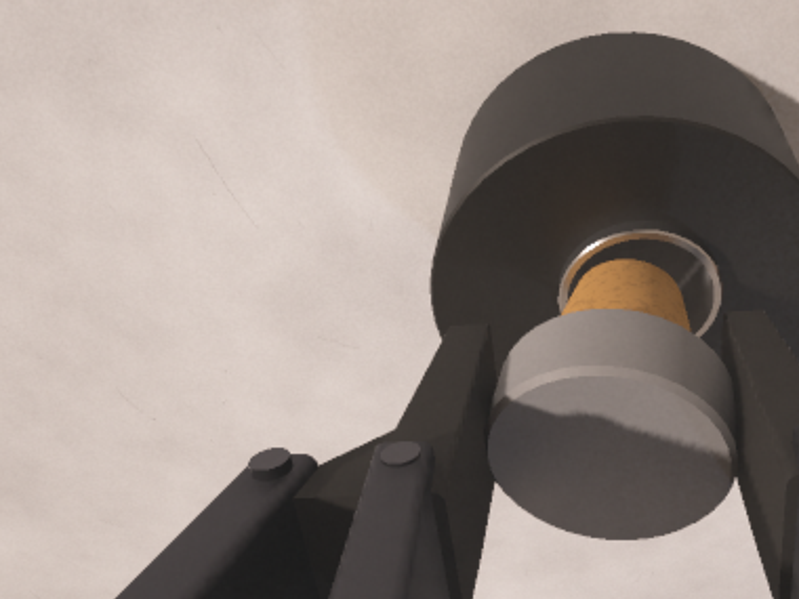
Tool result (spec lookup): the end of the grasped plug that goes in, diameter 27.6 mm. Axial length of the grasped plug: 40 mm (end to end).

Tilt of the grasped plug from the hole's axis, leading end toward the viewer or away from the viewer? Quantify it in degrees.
1° away
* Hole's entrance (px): (640, 301)
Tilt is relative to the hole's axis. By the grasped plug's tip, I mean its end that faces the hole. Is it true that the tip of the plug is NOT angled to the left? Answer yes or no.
yes
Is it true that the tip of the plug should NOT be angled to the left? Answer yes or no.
no
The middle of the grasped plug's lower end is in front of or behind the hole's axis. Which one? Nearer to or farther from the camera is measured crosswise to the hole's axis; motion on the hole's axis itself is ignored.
In front
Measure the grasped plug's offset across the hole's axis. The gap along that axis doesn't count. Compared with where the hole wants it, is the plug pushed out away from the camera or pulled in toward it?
Pulled in
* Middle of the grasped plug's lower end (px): (628, 305)
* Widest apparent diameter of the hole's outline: 147 px
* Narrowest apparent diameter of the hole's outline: 116 px
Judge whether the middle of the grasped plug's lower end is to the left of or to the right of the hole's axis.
Left
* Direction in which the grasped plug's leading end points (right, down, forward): [0.11, -0.63, 0.76]
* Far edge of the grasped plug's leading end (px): (632, 347)
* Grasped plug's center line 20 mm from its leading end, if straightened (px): (634, 376)
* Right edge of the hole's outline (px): (714, 293)
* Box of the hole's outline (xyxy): [567, 238, 713, 356]
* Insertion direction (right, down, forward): [-0.02, -0.64, 0.76]
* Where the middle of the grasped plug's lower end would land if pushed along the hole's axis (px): (627, 297)
